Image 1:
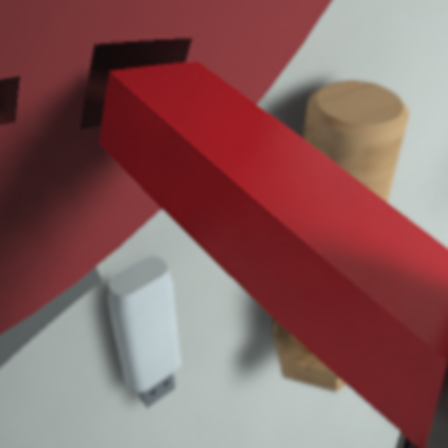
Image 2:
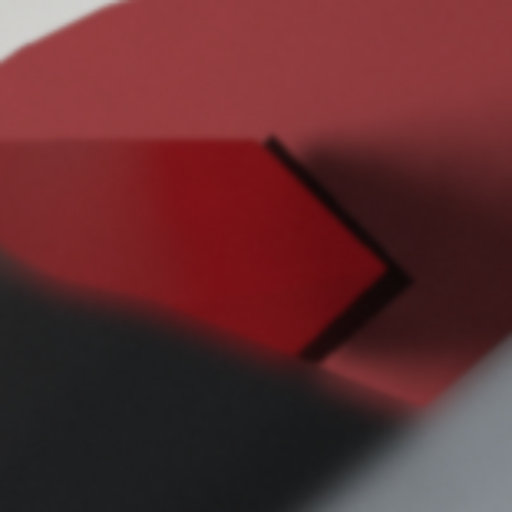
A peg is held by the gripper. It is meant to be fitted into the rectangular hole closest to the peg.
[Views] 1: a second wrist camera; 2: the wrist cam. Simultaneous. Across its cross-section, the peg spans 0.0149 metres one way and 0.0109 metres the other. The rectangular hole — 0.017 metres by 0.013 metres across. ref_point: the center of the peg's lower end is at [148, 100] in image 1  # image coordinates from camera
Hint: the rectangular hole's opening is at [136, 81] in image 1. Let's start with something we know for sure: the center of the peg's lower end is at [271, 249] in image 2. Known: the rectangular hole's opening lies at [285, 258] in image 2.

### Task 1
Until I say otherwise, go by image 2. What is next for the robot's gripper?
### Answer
Move the peg 0.9 mm toward the bottom of the picture and 1.0 mm away from the viewer. Then push it straight in.
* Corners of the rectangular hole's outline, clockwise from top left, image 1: [93, 43], [192, 37], [173, 114], [79, 129]
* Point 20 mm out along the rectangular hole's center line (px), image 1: [203, 138]
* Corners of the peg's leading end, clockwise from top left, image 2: [254, 138], [386, 268], [288, 361], [169, 232]
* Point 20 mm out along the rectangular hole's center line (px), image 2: [168, 276]
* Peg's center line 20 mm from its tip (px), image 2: [148, 266]
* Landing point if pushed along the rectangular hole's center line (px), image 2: [295, 246]
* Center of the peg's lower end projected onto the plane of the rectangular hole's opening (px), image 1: [135, 89]
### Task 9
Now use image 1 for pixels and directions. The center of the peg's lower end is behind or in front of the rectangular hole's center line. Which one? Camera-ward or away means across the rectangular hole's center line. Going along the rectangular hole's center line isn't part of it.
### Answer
Behind
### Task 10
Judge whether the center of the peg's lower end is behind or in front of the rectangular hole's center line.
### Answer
Behind
